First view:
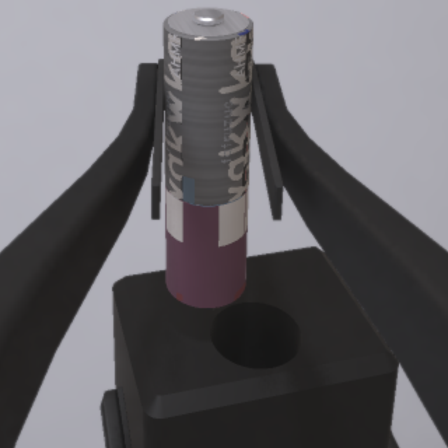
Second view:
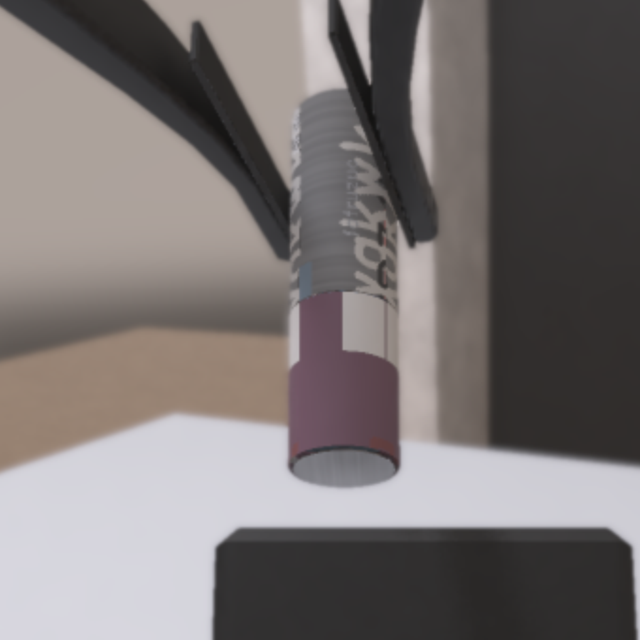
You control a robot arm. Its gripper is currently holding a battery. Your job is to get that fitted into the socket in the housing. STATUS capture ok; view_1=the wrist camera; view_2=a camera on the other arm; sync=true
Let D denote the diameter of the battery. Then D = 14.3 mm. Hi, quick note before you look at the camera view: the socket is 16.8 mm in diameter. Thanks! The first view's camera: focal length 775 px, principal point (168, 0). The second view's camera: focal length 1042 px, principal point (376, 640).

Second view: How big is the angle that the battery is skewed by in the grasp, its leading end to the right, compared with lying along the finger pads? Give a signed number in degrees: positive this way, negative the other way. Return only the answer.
1
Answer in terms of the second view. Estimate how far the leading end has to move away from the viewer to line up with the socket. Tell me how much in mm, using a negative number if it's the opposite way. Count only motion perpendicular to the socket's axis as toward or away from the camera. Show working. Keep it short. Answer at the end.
The second view: leading end at (344, 470), socket at (417, 552)
The first view: leading end at (205, 282), socket at (255, 333)
Let g be the gap along the axis, d the offset away from the second view's camera, and s the offset to the right in the second view
s ≈ -9.1 mm
In the second view it looks 10.4 mm out along the axis: 0.96 g - 0.29 d - 0.01 s = 10.4
In the first view it looks 7.7 mm out along the axis: 0.74 g + 0.62 d + 0.24 s = 7.7
Solving: g = 11.4 mm, d = 2.3 mm
=> -2.3
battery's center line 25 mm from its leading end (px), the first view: (206, 159)
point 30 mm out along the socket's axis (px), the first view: (261, 192)
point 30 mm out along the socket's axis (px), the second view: (415, 327)
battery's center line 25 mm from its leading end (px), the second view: (343, 290)
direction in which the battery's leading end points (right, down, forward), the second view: [0.01, 0.98, -0.21]
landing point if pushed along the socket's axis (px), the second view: (343, 557)
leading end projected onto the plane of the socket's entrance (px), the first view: (204, 333)
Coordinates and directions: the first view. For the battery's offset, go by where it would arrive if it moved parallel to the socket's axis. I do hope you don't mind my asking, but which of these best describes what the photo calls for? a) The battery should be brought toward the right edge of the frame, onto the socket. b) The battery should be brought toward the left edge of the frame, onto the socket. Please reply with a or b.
a
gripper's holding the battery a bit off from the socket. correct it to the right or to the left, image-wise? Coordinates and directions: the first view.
to the right
